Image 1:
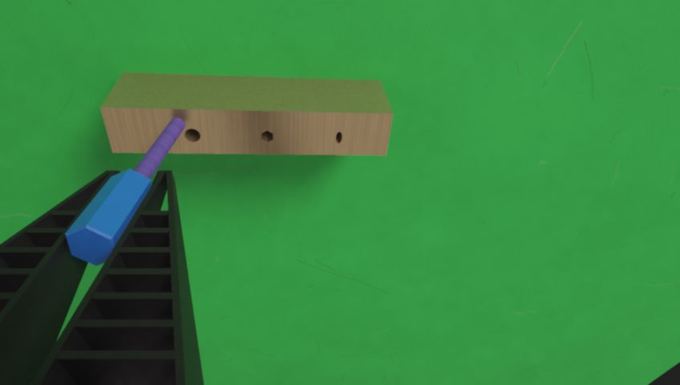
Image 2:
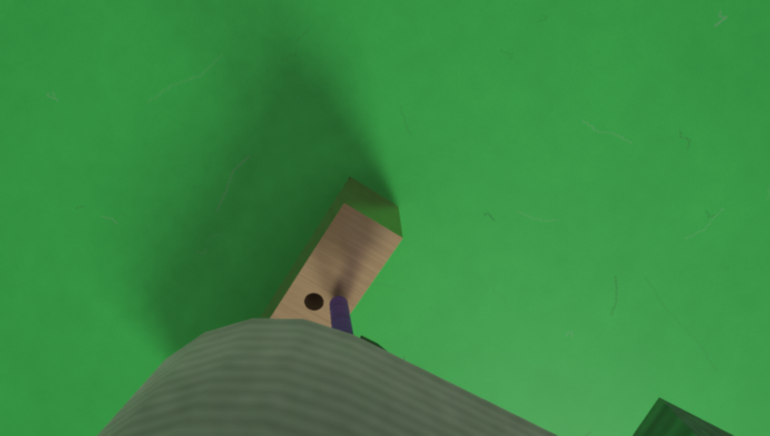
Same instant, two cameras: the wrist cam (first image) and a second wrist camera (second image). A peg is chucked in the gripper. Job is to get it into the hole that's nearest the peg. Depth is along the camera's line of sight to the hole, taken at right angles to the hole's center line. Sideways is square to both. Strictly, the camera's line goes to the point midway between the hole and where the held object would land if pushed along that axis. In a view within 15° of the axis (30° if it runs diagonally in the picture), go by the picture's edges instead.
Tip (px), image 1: [178, 123]
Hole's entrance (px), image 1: [192, 135]
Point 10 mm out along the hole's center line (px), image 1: [188, 149]
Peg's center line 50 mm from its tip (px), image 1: [127, 195]
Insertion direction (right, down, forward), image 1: [-0.10, -0.62, 0.78]
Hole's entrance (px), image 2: [313, 301]
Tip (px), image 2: [338, 304]
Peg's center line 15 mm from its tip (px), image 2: [341, 327]
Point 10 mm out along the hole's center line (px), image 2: [309, 318]
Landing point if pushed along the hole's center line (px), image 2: [339, 300]
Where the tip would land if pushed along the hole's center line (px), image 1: [178, 121]

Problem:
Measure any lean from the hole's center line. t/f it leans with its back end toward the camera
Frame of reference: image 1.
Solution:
true

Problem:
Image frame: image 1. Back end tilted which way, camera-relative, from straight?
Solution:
Toward the camera.

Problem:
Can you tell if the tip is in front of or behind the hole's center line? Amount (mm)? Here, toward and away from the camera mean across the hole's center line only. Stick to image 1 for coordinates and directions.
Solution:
In front, 4 mm

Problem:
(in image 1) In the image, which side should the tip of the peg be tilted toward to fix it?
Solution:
Left
